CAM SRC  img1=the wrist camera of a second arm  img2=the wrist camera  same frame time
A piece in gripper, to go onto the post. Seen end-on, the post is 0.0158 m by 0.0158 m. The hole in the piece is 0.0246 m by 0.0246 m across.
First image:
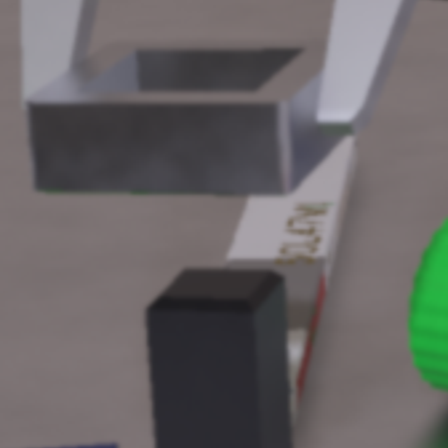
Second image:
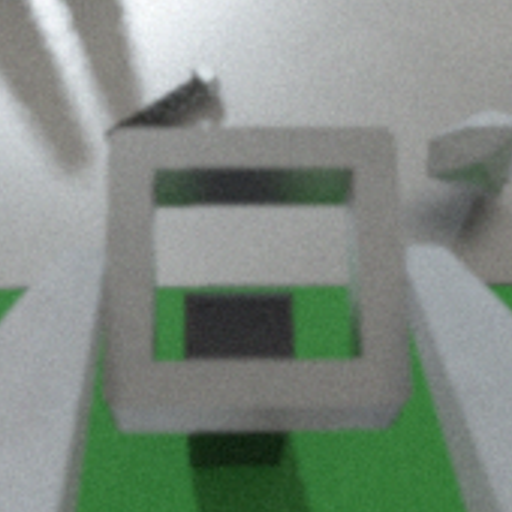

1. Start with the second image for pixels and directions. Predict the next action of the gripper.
It's lined up and straight, so slide it straight on.
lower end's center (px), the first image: (198, 158)
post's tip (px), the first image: (215, 282)
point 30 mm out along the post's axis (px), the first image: (202, 66)
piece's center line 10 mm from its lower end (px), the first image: (194, 84)
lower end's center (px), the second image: (252, 294)
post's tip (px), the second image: (239, 341)
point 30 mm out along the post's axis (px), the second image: (245, 263)
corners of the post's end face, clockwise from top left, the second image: (194, 298), (284, 298), (286, 384), (194, 385)
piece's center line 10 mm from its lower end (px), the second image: (254, 267)
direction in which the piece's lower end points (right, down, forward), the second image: [0.01, 0.33, 0.94]
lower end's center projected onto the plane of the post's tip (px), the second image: (248, 337)
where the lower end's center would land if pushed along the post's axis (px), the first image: (205, 283)
